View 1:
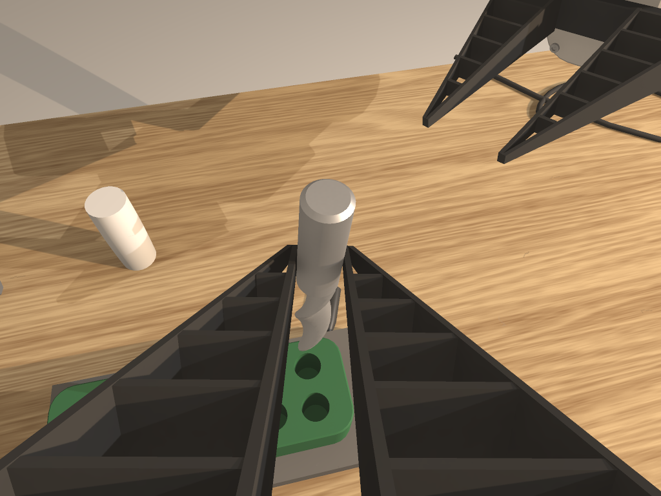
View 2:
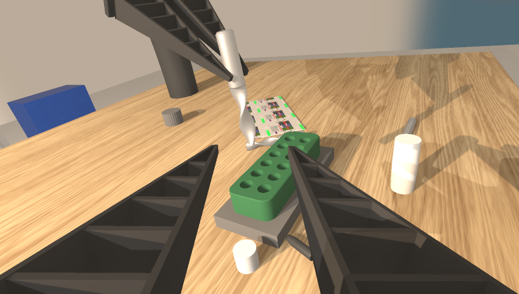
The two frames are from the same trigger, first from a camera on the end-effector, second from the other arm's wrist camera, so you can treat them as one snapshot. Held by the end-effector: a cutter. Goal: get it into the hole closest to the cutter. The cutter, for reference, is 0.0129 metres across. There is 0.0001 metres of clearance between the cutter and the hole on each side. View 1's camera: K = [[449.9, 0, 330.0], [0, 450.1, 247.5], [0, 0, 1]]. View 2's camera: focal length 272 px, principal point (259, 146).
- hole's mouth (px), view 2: (264, 188)
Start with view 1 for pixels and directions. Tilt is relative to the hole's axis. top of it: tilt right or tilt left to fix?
left
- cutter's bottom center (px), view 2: (251, 142)
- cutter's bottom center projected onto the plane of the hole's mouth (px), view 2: (259, 187)
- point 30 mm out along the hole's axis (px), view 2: (259, 160)
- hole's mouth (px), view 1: (307, 366)
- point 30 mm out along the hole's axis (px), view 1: (306, 343)
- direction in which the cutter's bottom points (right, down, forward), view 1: [-0.09, 0.53, 0.85]
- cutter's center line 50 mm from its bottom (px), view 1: (317, 279)
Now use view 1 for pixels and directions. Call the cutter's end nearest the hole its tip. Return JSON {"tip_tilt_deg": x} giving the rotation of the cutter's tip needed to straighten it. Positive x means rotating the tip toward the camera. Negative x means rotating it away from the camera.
{"tip_tilt_deg": 2}
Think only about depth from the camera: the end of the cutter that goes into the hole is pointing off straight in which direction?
Away from the camera
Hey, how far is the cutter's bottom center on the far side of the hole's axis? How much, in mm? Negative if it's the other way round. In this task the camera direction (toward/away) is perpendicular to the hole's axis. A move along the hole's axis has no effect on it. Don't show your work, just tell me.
-5
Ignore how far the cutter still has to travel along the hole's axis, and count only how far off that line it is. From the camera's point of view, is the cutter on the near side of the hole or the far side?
The near side.
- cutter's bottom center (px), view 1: (309, 338)
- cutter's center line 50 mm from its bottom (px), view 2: (237, 85)
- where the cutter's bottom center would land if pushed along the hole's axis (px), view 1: (310, 375)
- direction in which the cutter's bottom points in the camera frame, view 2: [0.20, 0.85, 0.48]
